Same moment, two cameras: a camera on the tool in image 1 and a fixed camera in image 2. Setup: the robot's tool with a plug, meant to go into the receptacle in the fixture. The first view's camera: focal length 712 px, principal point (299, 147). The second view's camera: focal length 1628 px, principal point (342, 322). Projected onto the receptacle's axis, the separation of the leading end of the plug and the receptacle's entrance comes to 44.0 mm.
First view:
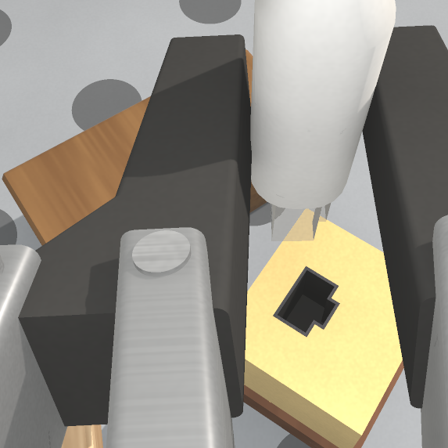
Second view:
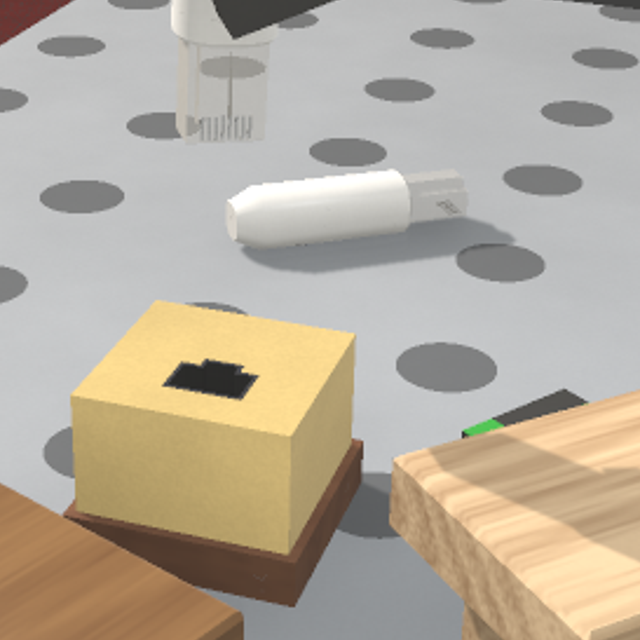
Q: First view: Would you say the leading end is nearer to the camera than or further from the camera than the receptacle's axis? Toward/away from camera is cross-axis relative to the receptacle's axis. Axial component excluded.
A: nearer
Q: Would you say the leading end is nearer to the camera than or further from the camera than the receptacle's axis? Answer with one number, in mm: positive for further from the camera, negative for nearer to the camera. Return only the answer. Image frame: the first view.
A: -1.2
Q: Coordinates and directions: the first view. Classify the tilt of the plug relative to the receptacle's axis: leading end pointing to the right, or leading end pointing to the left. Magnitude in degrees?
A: left, 1 degree
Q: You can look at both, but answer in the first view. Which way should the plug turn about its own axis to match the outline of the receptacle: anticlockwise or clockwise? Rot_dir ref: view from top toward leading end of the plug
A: clockwise
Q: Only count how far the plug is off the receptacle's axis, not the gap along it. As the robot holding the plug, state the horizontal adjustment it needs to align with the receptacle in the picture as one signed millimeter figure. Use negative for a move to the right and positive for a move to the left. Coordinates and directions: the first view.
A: -5.3 mm
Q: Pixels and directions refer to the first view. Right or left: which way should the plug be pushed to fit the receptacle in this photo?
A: It should be pushed to the right.
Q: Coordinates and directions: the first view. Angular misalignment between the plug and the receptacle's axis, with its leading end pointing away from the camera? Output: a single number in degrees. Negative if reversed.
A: +2
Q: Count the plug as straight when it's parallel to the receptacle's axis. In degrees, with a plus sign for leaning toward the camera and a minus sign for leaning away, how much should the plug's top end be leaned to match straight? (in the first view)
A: -2°
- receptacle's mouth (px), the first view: (306, 300)
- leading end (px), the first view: (291, 208)
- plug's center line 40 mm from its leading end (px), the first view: (315, 60)
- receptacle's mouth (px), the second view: (210, 380)
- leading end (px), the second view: (219, 135)
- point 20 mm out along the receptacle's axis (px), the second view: (210, 268)
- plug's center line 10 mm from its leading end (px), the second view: (222, 68)
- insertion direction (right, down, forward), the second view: [-0.03, 0.89, 0.46]
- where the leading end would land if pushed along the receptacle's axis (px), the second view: (220, 397)
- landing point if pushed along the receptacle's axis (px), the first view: (281, 302)
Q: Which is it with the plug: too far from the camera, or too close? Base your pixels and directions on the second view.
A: Too close to the camera, 5.2 mm.
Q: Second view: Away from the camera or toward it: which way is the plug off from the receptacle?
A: toward
